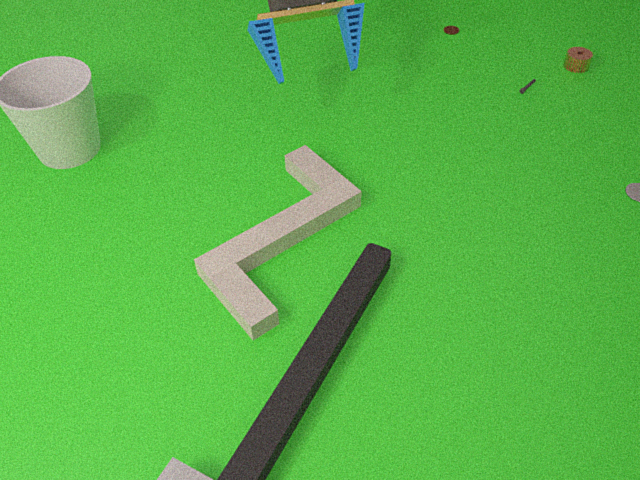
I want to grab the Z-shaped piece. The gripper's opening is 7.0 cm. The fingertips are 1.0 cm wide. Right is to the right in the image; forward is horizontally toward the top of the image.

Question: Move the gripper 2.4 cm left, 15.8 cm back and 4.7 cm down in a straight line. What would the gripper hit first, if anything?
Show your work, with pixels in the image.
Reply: Path of the gripper's tip: [318, 76] to [291, 226]
Height above the table: 5.6 cm to 0.9 cm
After 12.1 cm, a finger hits the Z-shaped piece at [339, 173].
Answer: The Z-shaped piece
